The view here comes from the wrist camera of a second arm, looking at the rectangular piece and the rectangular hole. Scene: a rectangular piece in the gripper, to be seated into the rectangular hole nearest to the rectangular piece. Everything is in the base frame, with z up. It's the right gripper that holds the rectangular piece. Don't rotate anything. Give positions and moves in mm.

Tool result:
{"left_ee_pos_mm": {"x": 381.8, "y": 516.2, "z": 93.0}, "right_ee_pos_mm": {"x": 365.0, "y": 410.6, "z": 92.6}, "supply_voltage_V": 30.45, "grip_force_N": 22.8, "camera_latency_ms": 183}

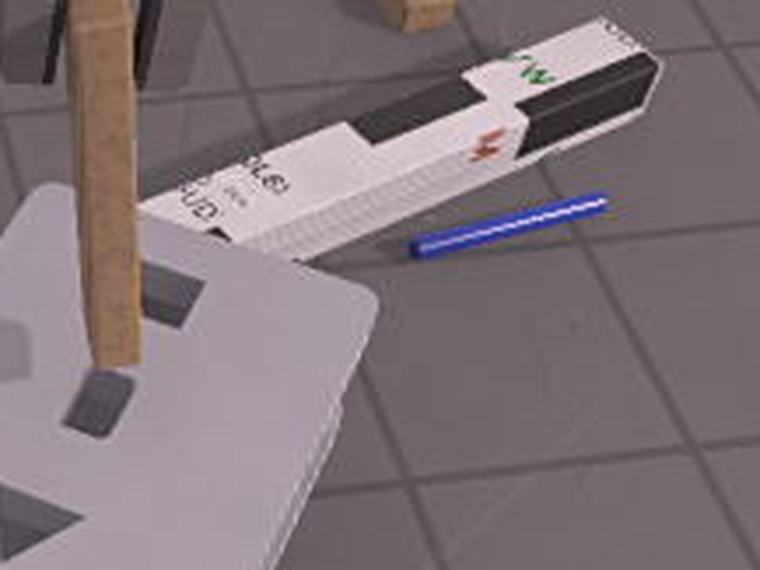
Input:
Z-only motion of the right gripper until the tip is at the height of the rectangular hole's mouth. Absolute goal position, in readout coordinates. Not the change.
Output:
{"x": 365.0, "y": 410.6, "z": 84.5}
